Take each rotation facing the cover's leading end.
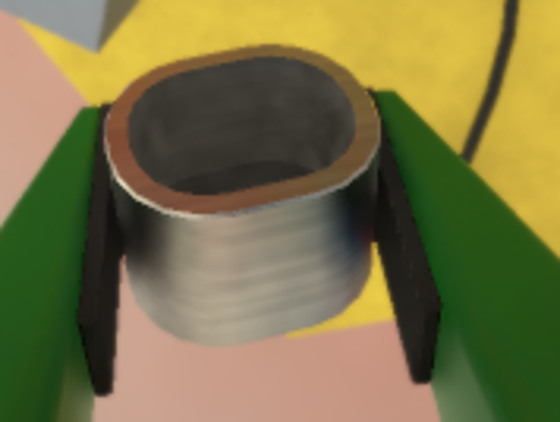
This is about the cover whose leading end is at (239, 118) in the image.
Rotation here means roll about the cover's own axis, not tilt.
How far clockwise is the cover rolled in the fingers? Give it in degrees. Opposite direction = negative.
-12
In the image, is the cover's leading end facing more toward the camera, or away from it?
Toward
